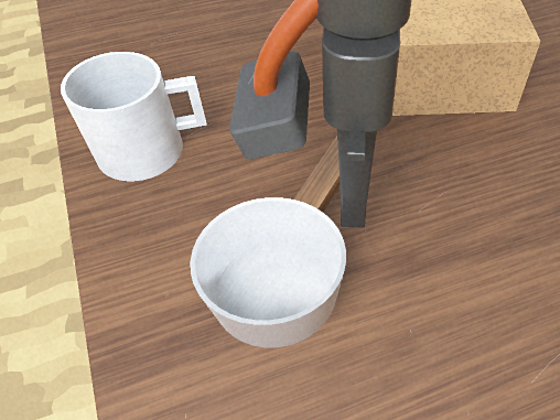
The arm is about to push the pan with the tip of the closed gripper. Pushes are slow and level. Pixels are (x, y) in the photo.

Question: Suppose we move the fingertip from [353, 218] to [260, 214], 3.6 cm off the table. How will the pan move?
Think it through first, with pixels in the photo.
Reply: In the photo, it goes mostly left.
The center of mass is at [278, 269]. Projected to the push's height, it's at [276, 257].
The push's line passes above the center of mass.
Pushing left, above the center of mass, turns it counterclockwise.
Answer: It slides, and turns counterclockwise by about 35° (seen from above).
